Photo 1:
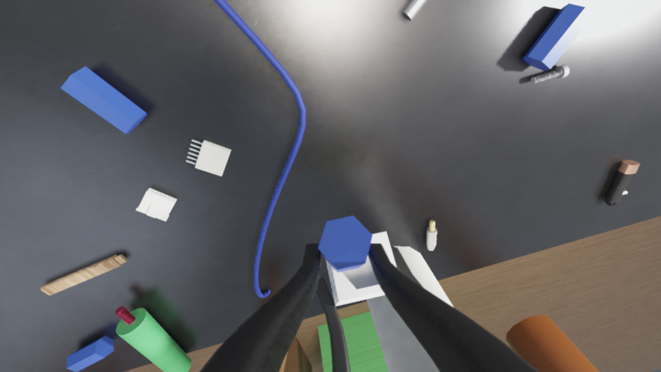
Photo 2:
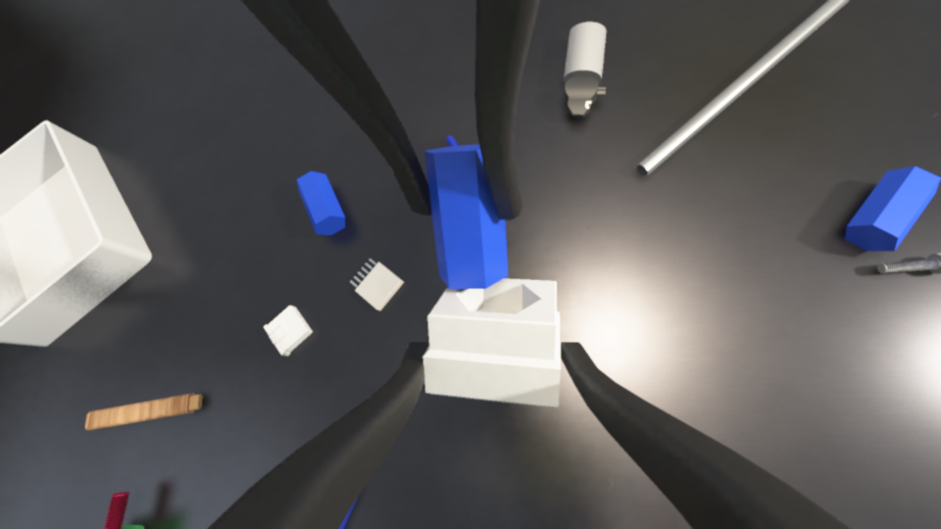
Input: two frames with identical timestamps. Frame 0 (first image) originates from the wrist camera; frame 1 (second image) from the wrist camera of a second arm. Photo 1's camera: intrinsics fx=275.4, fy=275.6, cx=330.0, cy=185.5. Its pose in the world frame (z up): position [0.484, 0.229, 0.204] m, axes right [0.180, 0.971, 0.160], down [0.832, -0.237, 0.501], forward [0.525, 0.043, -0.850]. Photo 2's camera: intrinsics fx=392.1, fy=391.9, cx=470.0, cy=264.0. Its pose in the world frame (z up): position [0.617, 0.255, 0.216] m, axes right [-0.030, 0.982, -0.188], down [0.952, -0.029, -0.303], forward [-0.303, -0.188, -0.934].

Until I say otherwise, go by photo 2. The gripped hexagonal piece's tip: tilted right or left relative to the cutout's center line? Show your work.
Tip at (473, 276)
30 mm back along its center line: (464, 175)
If it were straight, that would be at (470, 174)
The difference has a component of 6.4 px left
At about 3.64 px/mm, that's 6.4 / 3.64 = 1.8 mm
Its tail end leans asin(1.8 / 30) = 3° that way, so its tip points right
Answer: right
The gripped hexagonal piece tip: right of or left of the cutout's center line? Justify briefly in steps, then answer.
Tip at (473, 276), cutout at (497, 296)
Gap along the axis ≈ 2.7 mm
Pushed straight in, it lands at (473, 284)
Its miss has a component of 24.1 px left
Scale that way ≈ 3.43 px/mm
Offset = 24.1 / 3.43 = 7.0 mm
Answer: left
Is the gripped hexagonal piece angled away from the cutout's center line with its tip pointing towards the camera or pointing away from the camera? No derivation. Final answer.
away
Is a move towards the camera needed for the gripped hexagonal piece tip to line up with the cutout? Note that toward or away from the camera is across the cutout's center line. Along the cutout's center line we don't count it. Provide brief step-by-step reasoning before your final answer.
Tip at (473, 276), cutout at (497, 296)
Gap along the axis ≈ 2.7 mm
Pushed straight in, it lands at (473, 284)
Its miss has a component of 12.2 px away from the camera
Scale that way ≈ 1.31 px/mm
Offset = 12.2 / 1.31 = 9.3 mm
Answer: yes
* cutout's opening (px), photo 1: (363, 264)
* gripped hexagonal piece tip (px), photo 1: (343, 251)
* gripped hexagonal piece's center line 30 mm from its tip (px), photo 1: (345, 244)
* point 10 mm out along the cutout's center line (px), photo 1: (366, 262)
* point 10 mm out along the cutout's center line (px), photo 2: (497, 262)
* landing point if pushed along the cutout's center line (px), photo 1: (343, 252)
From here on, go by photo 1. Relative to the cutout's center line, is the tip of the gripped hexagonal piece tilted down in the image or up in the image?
up
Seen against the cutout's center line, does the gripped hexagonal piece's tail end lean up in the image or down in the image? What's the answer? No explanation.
down
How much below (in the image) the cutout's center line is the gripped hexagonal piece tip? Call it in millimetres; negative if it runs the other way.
-6.0
